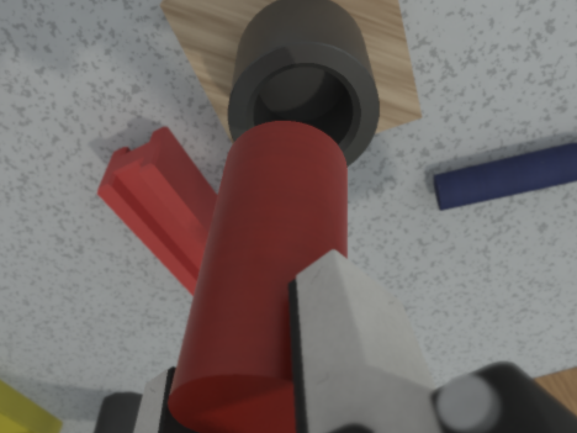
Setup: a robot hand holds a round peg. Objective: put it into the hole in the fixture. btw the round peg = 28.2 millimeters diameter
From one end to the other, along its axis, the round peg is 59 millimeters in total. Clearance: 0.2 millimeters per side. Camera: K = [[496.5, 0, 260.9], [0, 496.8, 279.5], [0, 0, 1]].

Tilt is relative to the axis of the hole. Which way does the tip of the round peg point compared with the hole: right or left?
Right

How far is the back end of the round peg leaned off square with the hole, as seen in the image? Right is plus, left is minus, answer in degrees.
-4°

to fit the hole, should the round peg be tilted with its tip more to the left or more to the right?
left

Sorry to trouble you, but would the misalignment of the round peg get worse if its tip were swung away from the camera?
No

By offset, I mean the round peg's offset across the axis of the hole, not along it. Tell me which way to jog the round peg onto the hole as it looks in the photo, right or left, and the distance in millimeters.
Right, 4.7 millimeters

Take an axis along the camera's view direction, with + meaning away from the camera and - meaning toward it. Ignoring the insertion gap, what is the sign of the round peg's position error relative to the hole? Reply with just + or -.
-

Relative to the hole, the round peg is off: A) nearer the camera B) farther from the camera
A

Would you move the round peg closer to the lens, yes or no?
No
